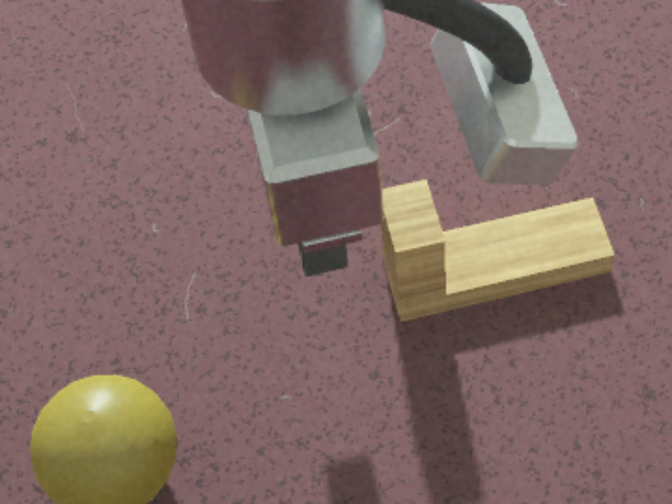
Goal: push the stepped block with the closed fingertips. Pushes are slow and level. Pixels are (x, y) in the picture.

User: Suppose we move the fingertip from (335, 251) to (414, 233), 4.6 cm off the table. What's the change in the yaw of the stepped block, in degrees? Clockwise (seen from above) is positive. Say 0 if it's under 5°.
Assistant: 0
